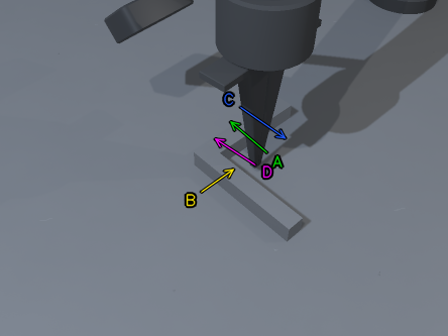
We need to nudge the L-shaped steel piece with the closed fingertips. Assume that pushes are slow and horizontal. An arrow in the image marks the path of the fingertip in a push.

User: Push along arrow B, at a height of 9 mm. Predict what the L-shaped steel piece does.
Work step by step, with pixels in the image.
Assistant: The push goes from (201, 191) to (233, 169).
In the image, it goes mostly right.
The center of mass is at (247, 160).
The push's line passes through the center of mass.
Pushing right, through the center of mass, slides it with almost no turn.
Answer: It slides along with almost no turn.
